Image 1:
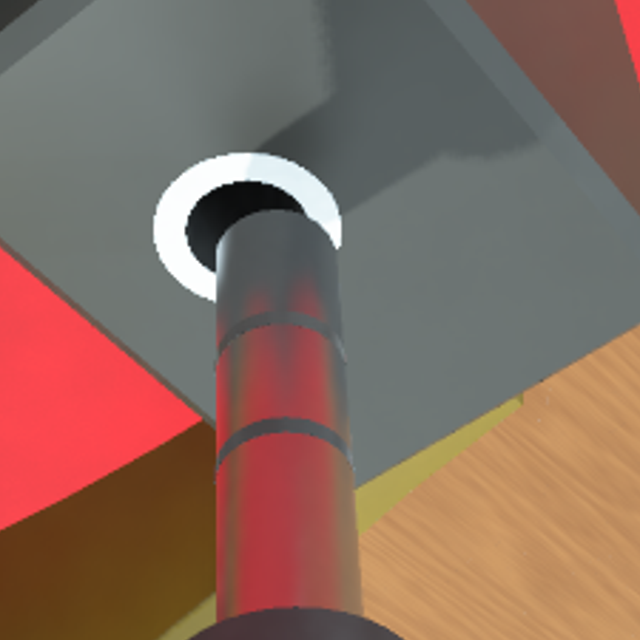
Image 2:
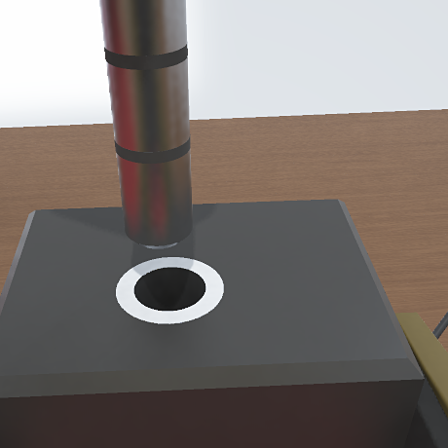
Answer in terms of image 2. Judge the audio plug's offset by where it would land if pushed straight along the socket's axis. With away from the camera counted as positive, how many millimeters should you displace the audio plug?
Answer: -3 mm

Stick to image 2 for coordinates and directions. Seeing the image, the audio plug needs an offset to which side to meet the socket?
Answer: The right
